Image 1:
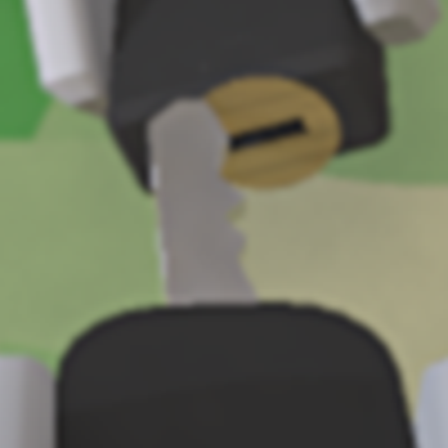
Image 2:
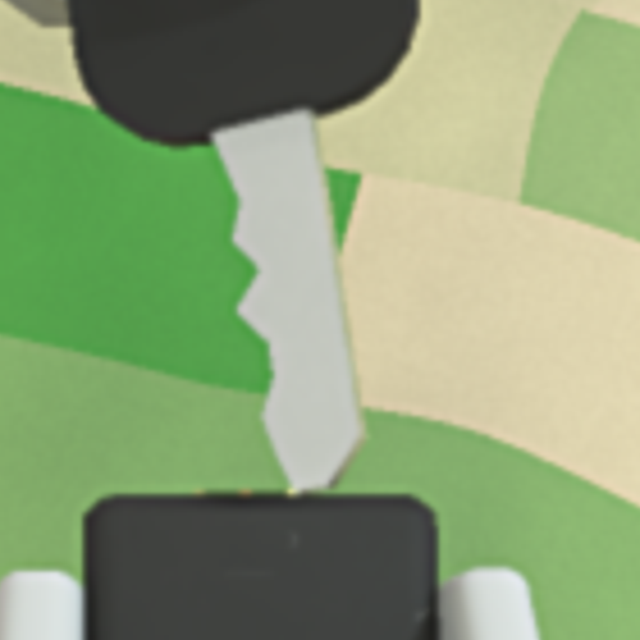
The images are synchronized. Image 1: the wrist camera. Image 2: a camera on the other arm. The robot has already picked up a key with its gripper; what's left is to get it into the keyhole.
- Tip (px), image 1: x=190, y=109
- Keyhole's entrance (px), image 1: x=262, y=135
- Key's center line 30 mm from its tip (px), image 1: x=222, y=346
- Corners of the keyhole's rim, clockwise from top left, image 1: x=216, y=137, x=301, y=115, x=309, y=132, x=225, y=154
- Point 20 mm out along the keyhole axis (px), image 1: x=263, y=299
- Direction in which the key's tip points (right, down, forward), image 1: [-0.04, -0.66, 0.75]
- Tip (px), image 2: x=315, y=489
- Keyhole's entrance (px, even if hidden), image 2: x=239, y=507
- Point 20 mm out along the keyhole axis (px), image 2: x=236, y=242
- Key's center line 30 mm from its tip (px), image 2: x=253, y=83
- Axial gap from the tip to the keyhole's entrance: 0.4 mm
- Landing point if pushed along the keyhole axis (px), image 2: x=315, y=494
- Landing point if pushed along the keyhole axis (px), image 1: x=190, y=107

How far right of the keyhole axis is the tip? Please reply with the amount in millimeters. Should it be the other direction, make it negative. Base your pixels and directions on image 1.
-6.5

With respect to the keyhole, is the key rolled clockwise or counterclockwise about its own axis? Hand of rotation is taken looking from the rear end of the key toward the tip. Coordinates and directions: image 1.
Clockwise

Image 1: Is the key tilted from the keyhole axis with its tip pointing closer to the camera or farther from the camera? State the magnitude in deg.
Farther, 4.8 deg

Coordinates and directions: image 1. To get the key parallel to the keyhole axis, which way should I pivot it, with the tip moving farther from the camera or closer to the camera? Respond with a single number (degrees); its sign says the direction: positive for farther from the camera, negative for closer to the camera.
-4.8

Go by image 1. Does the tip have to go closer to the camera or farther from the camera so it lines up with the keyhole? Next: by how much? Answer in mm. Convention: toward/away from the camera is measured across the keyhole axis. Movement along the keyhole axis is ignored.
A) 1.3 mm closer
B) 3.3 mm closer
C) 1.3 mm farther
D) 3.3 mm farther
D

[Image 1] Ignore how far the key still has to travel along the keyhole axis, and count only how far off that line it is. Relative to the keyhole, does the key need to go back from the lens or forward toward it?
Back from the lens, 3.3 mm.

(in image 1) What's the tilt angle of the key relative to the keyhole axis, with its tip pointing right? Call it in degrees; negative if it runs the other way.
-6.1

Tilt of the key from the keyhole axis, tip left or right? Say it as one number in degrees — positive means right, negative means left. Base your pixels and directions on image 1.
-6.1
